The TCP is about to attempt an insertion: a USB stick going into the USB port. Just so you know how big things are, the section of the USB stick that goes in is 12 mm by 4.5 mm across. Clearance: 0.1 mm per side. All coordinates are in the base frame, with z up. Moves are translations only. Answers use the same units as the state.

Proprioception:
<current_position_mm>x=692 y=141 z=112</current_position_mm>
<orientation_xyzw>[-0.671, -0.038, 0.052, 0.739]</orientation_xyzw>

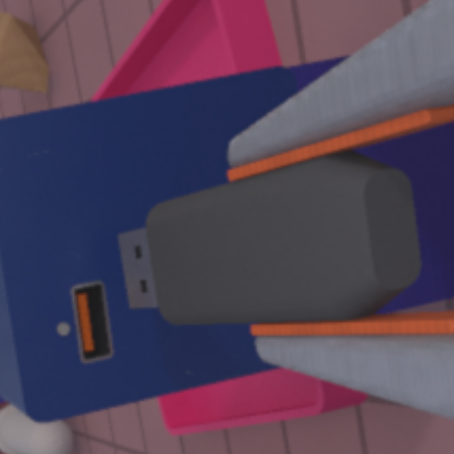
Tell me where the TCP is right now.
x=692 y=141 z=112

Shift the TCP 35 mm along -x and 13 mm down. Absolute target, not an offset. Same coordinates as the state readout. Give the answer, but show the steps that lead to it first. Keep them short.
Now at x=692 y=141 z=112
Move by x=-35 y=0 z=-13
x: 692 - 35 = 657
y: 141 + 0 = 141
z: 112 - 13 = 99
Final answer: x=657 y=141 z=99
